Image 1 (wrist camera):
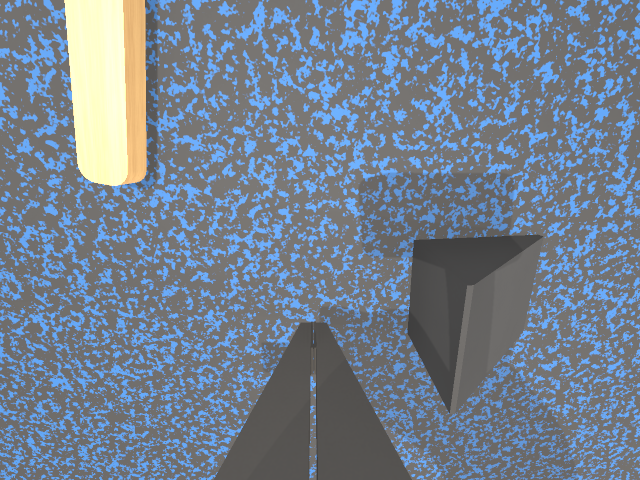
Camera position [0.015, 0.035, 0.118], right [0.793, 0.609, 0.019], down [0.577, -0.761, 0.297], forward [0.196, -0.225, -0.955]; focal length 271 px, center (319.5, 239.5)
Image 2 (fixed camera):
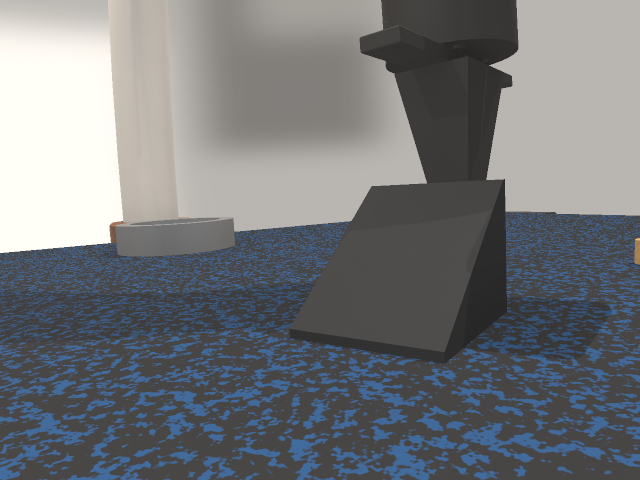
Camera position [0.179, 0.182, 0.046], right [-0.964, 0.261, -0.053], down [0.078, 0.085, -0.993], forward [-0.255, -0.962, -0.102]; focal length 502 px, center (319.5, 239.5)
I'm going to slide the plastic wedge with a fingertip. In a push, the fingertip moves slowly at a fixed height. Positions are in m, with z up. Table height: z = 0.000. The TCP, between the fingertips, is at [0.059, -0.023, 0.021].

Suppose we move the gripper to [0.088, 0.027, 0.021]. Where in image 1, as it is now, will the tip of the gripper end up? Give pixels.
[446, 287]

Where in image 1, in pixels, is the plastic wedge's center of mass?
[469, 304]

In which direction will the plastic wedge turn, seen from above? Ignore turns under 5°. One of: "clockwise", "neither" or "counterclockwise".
clockwise
